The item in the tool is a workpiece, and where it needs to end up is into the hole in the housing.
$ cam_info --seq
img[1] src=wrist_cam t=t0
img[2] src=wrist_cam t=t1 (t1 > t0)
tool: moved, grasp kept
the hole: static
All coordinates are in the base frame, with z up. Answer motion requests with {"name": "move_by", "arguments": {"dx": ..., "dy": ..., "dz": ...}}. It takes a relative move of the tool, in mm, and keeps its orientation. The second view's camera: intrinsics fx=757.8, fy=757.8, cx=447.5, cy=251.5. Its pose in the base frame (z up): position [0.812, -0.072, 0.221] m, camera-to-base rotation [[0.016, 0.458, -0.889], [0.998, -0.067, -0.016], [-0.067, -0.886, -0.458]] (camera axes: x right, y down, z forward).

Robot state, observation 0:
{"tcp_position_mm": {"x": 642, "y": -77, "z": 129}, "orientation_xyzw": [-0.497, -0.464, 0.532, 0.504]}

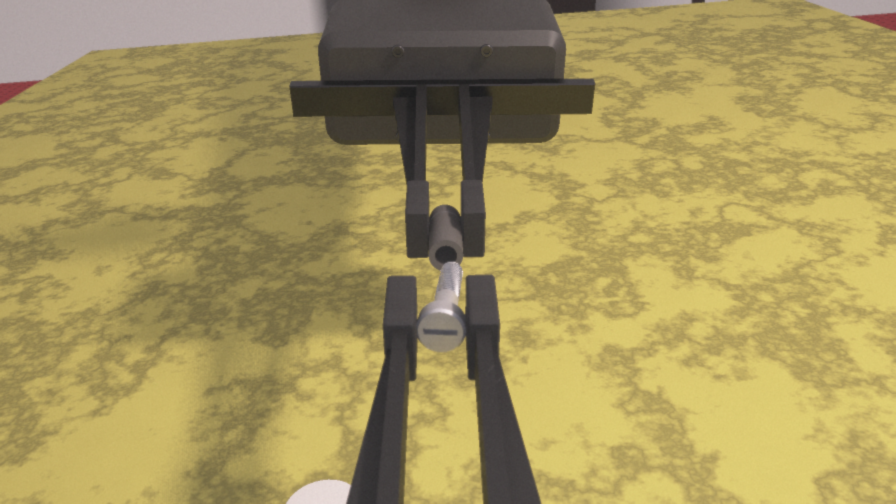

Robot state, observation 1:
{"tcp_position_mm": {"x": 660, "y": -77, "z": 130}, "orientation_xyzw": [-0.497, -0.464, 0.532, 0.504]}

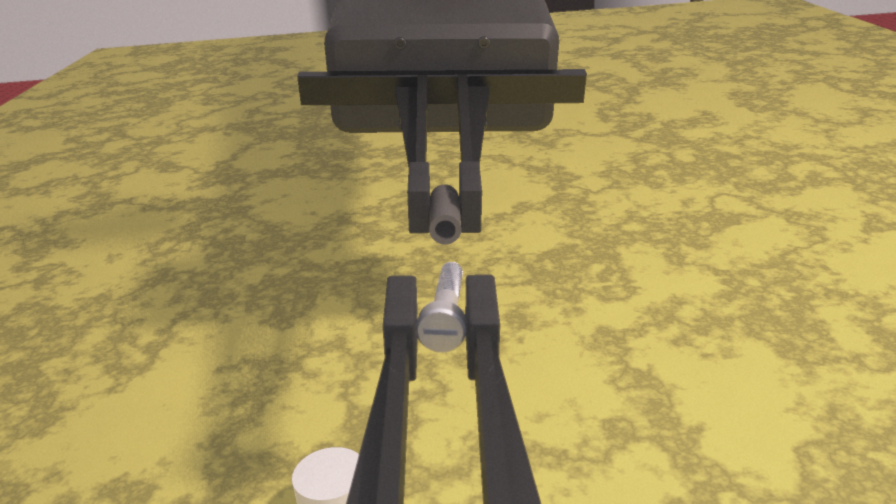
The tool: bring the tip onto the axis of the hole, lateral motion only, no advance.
{"name": "move_by", "arguments": {"dx": 0, "dy": -1, "dz": 0}}

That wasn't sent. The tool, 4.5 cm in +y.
{"name": "move_by", "arguments": {"dx": 0, "dy": 45, "dz": 0}}

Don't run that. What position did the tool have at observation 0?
{"x": 642, "y": -77, "z": 129}

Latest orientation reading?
[-0.497, -0.464, 0.532, 0.504]
